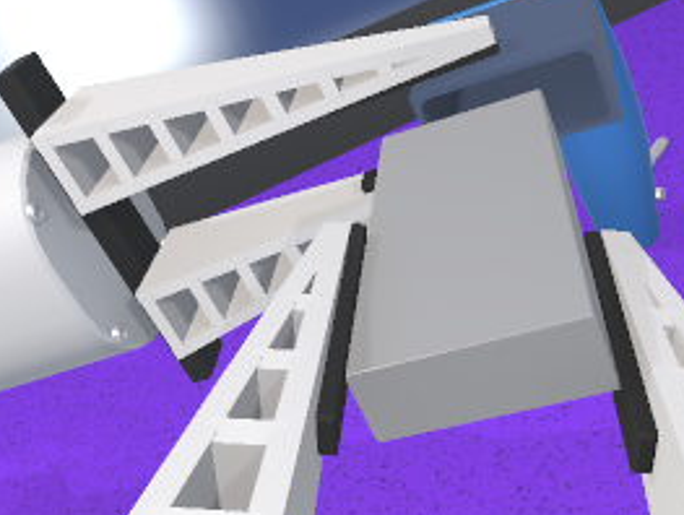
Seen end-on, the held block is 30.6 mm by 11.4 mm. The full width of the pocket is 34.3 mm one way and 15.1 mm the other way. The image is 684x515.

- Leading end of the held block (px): (469, 139)
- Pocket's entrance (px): (513, 109)
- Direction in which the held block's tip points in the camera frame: [0.09, -0.43, 0.90]
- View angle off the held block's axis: 27 degrees
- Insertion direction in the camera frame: [0.18, -0.46, 0.87]
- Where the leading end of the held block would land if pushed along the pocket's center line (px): (472, 114)
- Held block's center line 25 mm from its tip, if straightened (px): (458, 217)
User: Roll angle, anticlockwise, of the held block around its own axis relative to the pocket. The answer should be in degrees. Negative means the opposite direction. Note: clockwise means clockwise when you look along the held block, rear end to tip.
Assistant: -2
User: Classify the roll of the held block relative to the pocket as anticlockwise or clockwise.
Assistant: Clockwise
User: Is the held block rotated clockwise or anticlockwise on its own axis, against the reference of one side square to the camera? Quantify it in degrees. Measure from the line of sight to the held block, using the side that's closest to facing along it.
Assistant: 16 degrees anticlockwise
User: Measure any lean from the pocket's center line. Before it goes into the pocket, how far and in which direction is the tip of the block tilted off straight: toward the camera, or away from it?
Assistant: 3° away from the camera
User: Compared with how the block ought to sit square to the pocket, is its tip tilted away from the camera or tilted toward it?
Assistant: Away from the camera
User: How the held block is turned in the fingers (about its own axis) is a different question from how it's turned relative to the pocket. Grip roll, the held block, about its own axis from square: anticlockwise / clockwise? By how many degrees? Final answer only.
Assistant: 21 degrees anticlockwise
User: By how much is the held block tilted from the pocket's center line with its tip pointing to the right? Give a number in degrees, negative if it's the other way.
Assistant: -5
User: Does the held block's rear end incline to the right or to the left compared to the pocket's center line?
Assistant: Right
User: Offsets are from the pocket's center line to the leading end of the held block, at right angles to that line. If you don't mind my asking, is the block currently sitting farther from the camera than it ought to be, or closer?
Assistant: farther
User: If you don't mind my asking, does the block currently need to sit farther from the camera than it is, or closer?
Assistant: closer
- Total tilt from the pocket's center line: 6 degrees
